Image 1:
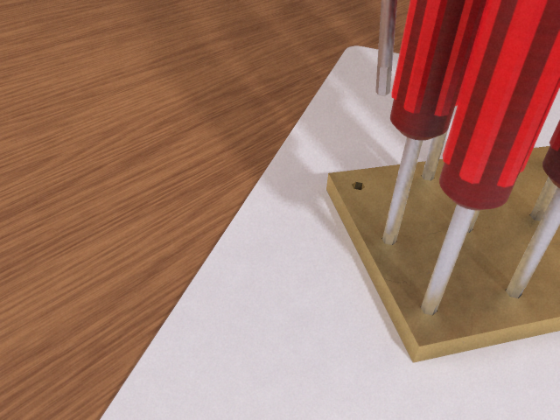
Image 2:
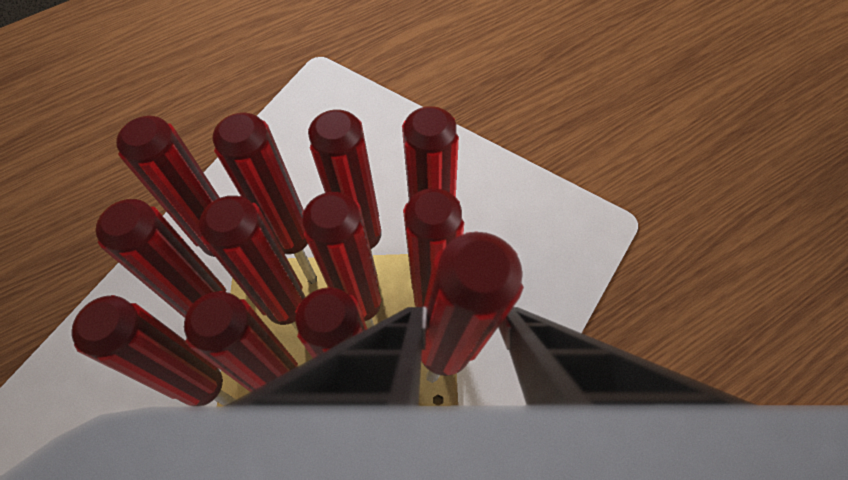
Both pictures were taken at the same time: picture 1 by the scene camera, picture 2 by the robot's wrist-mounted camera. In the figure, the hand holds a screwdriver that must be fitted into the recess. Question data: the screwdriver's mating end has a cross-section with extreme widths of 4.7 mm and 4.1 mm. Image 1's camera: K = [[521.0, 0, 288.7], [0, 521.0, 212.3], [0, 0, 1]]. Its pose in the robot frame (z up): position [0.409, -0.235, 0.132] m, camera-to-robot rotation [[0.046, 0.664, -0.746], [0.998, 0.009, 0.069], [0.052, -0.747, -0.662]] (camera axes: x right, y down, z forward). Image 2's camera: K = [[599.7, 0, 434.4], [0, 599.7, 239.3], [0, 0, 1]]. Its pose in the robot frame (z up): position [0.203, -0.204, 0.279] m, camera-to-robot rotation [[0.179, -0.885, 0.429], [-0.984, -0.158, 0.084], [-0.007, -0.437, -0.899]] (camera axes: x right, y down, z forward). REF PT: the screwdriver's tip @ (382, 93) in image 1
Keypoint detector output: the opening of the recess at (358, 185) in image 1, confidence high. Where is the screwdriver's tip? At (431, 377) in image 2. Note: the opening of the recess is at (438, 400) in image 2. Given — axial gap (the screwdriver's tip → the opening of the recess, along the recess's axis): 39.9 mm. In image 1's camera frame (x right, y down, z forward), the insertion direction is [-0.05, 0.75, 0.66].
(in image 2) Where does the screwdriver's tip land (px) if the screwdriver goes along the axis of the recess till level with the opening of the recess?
(432, 397)

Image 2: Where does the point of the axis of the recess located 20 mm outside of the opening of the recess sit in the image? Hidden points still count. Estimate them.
(438, 390)

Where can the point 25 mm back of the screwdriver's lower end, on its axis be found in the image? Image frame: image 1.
(388, 17)

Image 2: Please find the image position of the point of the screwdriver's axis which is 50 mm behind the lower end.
(444, 350)

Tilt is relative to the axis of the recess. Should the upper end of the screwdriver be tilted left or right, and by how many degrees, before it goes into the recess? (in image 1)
Right, 6 degrees

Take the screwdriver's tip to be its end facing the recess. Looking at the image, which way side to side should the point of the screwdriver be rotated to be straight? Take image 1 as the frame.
Left

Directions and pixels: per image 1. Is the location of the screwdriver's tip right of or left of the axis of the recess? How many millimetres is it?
Right, 3 mm

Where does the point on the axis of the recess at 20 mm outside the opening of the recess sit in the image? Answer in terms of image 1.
(366, 142)

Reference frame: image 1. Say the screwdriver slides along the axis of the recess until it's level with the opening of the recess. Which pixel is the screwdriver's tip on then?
(364, 186)
